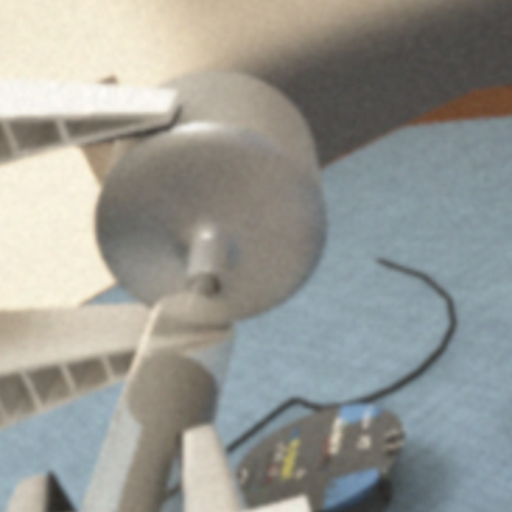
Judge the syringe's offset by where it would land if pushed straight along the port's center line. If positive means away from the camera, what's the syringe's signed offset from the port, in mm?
-1.1 mm
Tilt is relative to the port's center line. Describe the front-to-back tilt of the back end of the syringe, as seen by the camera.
Leaning away from the camera
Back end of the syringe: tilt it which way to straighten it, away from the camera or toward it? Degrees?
Toward the camera, 3°
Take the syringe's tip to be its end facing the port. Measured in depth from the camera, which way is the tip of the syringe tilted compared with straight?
Toward the camera
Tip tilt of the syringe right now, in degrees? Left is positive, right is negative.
-8°
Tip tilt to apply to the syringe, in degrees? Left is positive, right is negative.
+8°
